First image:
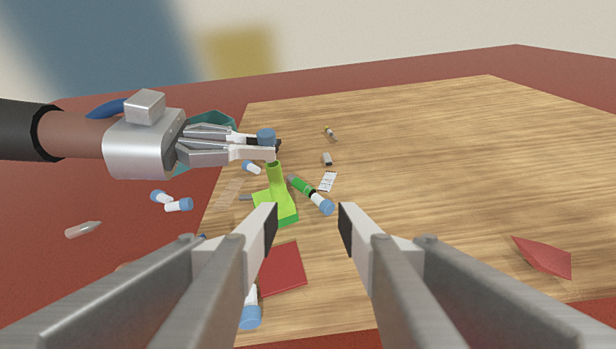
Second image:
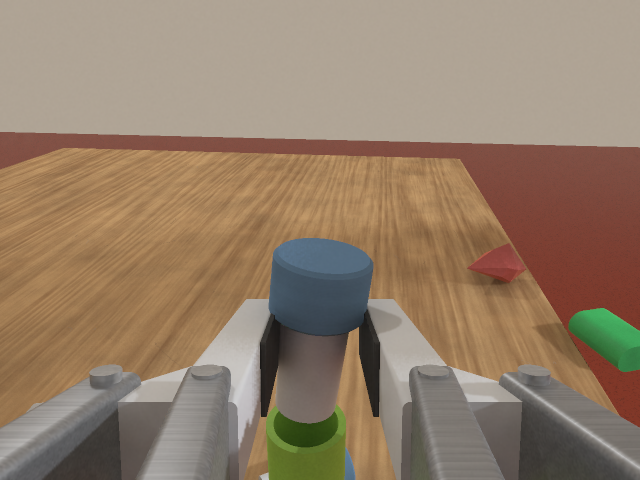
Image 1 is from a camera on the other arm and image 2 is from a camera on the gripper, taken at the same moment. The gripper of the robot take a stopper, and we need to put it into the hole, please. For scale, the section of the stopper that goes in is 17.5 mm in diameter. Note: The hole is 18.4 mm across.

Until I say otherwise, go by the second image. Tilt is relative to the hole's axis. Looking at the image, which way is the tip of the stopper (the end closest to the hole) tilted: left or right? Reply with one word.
left
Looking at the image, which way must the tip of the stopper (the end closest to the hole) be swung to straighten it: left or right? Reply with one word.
right
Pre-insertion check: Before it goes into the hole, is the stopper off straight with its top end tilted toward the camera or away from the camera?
Its top end is tilted 2° away from the camera.
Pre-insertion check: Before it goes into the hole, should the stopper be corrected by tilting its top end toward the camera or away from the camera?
Its top end should be tilted 2° toward the camera.
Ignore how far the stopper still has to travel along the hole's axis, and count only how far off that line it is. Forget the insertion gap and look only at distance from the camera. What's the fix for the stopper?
Move it away from the camera.
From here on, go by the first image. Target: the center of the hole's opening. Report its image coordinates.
[272, 163]
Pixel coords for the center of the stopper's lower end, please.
[270, 159]
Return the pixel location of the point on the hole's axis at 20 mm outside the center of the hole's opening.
[269, 151]
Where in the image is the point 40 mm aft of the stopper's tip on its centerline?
[266, 134]
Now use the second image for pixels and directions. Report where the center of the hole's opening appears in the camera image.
[306, 422]
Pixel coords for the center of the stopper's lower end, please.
[305, 402]
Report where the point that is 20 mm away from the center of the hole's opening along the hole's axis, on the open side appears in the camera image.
[305, 363]
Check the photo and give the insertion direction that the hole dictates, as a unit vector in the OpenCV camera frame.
[0.00, 0.92, 0.39]
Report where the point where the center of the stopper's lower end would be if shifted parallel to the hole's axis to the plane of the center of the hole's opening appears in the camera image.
[305, 425]
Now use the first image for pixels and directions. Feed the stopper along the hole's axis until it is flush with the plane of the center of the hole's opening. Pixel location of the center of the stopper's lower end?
[271, 163]
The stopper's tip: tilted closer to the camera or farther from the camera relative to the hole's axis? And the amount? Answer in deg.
farther, 7°
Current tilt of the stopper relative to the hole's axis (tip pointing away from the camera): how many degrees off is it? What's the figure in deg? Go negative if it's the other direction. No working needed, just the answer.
+7
